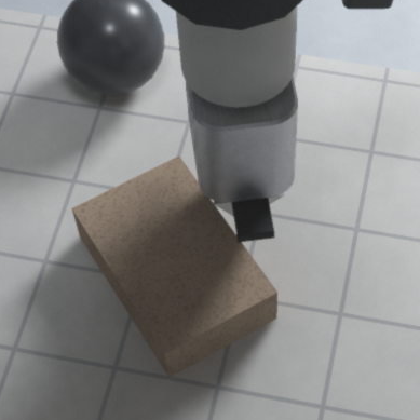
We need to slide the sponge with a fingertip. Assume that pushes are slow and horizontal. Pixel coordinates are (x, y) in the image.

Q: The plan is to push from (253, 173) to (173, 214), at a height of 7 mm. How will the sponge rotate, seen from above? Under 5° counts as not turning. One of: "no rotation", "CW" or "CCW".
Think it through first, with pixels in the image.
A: In the image, it goes mostly left.
The center of mass is at (174, 263). Projected to the push's height, it's at (175, 270).
The push's line passes above the center of mass.
Pushing left, above the center of mass, turns it counterclockwise.
Answer: CCW
